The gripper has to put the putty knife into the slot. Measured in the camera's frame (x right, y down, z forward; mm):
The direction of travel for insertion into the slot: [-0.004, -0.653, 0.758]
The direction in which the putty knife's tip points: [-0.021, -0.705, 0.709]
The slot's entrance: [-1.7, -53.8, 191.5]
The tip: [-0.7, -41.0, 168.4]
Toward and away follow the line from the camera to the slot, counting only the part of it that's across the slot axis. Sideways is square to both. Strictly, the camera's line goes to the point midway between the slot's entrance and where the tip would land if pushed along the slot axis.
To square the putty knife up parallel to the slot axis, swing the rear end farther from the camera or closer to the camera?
Closer

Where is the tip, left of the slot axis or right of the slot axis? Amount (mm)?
Right, 0.9 mm

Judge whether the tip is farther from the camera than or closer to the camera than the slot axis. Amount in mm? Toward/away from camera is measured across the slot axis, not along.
Closer, 5.3 mm

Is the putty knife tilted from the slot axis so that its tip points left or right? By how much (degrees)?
Left, 1°
